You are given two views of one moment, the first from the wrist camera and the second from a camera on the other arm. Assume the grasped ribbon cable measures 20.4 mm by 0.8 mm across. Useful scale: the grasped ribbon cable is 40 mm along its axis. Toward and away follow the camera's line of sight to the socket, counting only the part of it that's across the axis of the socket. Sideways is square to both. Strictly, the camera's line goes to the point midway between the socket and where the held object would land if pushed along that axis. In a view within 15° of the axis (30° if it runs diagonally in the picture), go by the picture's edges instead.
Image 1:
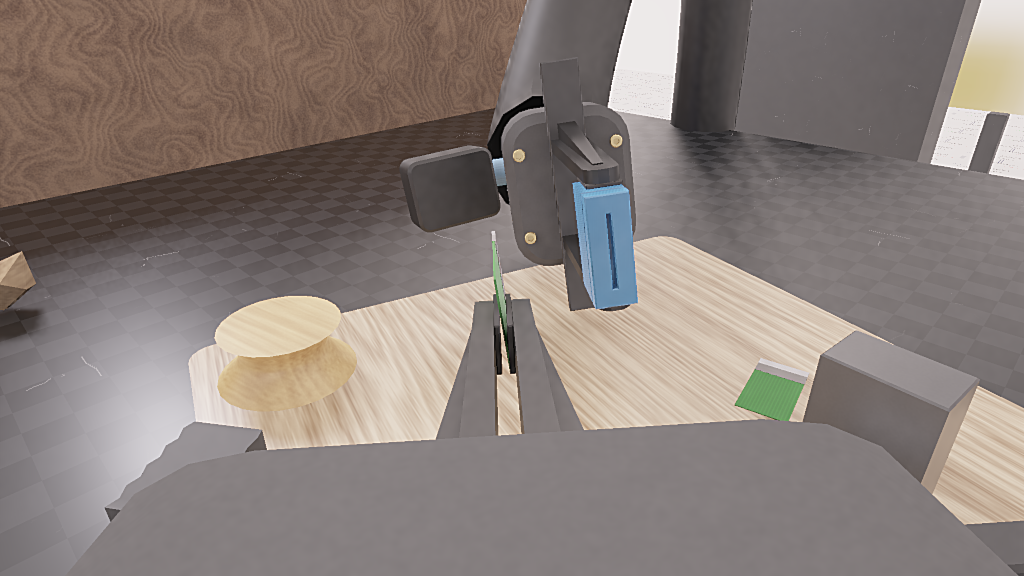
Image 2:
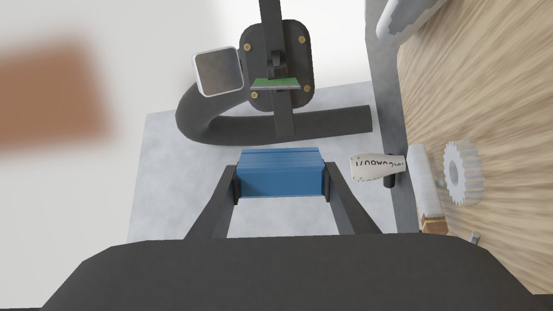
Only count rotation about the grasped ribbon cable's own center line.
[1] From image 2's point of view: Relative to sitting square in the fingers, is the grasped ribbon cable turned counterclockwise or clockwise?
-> clockwise
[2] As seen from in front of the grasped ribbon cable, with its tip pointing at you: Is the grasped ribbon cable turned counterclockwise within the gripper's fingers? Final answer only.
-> no
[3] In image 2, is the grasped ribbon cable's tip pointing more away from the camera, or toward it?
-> toward
